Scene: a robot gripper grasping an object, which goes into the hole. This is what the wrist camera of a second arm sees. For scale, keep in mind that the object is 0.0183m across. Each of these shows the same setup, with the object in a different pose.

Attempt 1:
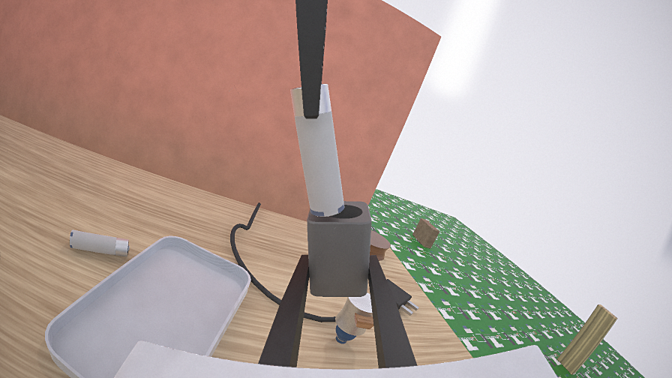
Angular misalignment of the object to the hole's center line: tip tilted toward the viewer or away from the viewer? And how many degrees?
Away, 3°
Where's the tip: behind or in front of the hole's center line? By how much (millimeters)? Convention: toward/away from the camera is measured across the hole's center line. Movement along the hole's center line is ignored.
In front, 6.6 mm
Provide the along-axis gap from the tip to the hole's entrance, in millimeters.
3.6 mm

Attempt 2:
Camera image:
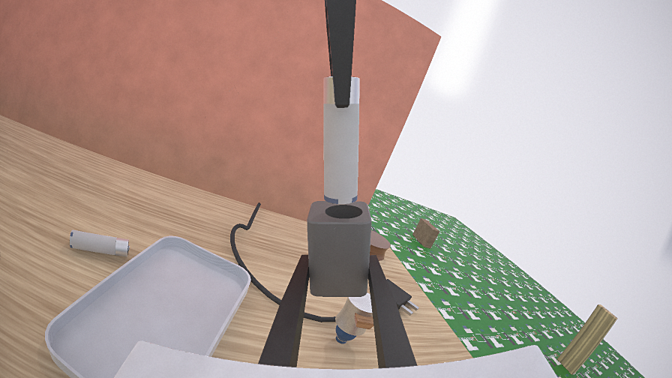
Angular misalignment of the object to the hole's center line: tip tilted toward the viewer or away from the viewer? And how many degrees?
0°
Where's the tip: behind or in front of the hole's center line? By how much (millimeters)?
In front, 1.2 mm
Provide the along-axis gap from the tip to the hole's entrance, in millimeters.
7.8 mm
